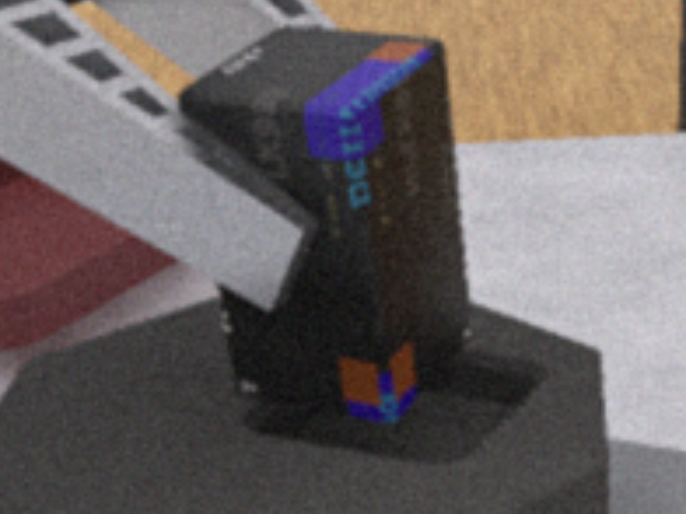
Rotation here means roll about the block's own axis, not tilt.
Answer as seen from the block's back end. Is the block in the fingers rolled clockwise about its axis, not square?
No
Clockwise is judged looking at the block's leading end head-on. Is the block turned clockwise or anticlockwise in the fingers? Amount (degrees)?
5.1° clockwise
